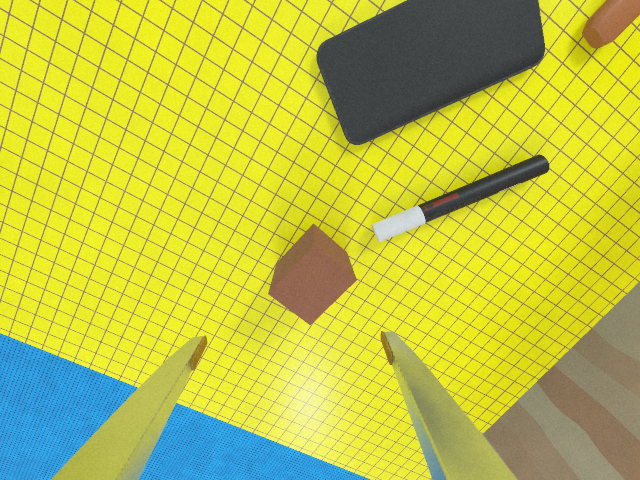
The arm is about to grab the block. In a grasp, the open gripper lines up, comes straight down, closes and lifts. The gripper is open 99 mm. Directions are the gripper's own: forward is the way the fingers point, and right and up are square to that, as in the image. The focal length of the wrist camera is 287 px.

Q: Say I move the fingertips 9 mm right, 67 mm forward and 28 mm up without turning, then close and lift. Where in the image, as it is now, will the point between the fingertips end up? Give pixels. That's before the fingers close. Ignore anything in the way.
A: (309, 250)

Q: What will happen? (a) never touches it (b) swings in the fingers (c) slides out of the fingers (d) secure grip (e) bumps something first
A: c
